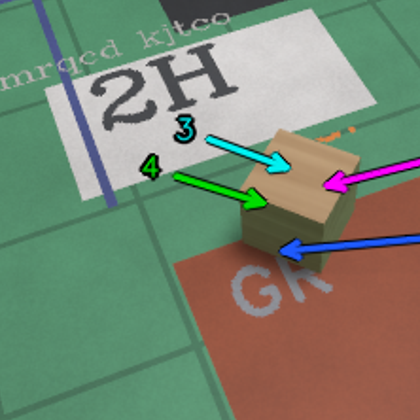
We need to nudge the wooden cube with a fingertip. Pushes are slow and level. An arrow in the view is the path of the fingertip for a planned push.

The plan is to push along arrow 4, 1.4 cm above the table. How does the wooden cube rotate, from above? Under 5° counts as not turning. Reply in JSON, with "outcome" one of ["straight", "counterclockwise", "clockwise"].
{"outcome": "counterclockwise"}
